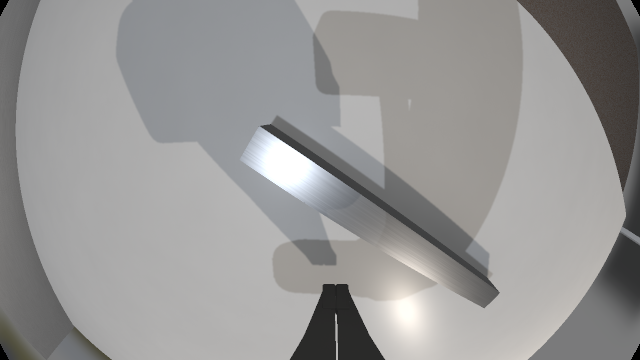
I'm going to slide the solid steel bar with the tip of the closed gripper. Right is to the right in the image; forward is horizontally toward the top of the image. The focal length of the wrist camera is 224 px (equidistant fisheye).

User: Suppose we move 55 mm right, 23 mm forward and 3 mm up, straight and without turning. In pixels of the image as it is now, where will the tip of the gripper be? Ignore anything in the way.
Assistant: (425, 257)

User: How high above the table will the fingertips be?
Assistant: 14 mm

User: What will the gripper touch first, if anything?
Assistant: The solid steel bar

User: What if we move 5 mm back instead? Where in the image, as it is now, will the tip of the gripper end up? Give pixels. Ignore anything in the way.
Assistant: (334, 292)
